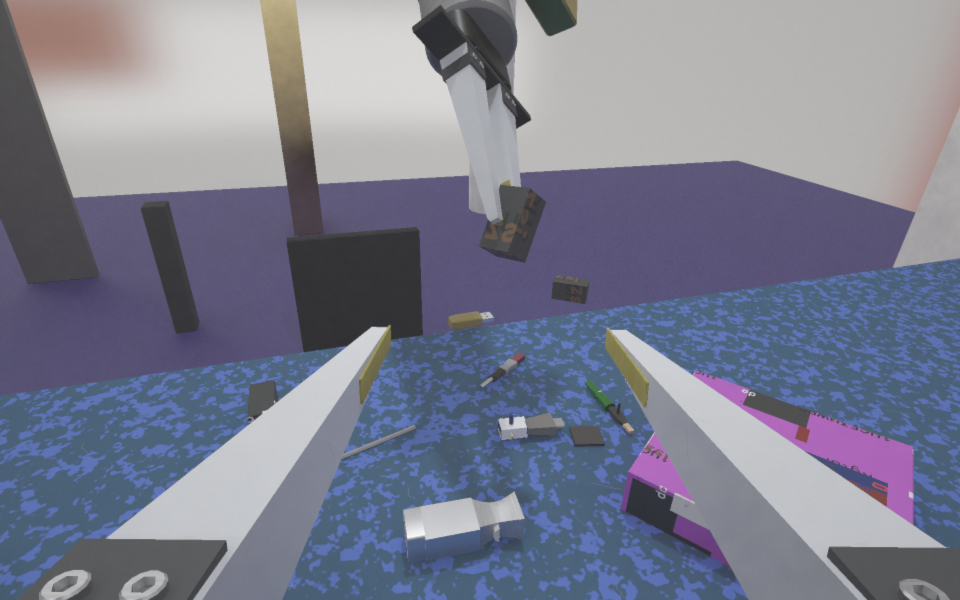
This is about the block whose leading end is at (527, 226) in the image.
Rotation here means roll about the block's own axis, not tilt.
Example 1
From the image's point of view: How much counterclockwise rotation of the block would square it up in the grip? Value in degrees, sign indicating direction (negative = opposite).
-4

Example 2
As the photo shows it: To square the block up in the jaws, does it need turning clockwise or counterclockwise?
Clockwise

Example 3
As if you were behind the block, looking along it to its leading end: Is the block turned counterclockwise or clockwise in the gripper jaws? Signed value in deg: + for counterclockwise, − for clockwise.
-4
